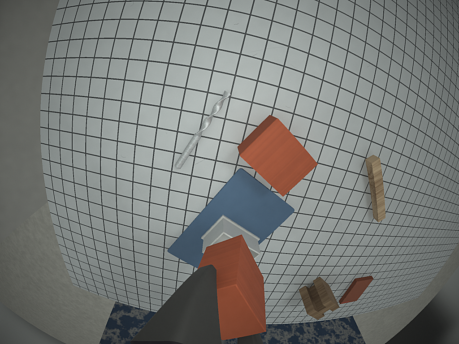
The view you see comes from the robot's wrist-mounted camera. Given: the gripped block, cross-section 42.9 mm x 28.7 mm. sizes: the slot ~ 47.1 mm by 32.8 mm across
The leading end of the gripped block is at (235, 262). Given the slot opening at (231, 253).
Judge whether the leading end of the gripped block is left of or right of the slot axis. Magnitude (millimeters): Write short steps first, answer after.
Leading end at (235, 262), slot at (231, 253)
Gap along the axis ≈ 46.2 mm
Pushed straight in, it lands at (233, 228)
Its miss has a component of 3.1 px right
Scale that way ≈ 1.01 px/mm
Offset = 3.1 / 1.01 = 3.1 mm
Final answer: 3.1 mm right
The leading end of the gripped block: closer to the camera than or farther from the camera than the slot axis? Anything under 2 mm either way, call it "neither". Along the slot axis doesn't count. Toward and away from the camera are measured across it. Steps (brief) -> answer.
Leading end at (235, 262), slot at (231, 253)
Gap along the axis ≈ 46.2 mm
Pushed straight in, it lands at (233, 228)
Its miss has a component of 25.8 px closer to the camera
Scale that way ≈ 0.76 px/mm
Offset = 25.8 / 0.76 = 33.9 mm
Final answer: closer
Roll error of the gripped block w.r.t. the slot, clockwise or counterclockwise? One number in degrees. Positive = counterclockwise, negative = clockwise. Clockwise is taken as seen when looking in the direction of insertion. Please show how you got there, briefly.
Across its leading end, its midline runs from (219, 267) to (252, 257)
Matched to the slot, that would run from (224, 272) to (247, 251)
So it's rolled about 25° clockwise
Final answer: -25
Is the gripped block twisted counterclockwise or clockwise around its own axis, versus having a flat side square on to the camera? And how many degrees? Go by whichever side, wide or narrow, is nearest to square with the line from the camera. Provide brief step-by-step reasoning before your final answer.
Across its leading end, its midline runs from (219, 267) to (252, 257)
Square to the camera, that would run from (218, 260) to (253, 264)
So it's rolled about 30° counterclockwise
Final answer: 30° counterclockwise
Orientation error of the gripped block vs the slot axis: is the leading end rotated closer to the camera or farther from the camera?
farther
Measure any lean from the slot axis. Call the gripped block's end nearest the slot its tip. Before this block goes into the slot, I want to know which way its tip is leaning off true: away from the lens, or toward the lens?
Away from the lens
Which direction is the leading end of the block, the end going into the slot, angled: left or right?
right
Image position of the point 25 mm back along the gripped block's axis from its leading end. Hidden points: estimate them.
(233, 283)
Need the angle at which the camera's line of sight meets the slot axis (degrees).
44
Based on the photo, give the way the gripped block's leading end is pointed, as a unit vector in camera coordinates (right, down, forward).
[0.10, -0.17, 0.98]
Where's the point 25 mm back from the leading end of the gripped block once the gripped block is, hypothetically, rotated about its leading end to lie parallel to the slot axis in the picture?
(237, 288)
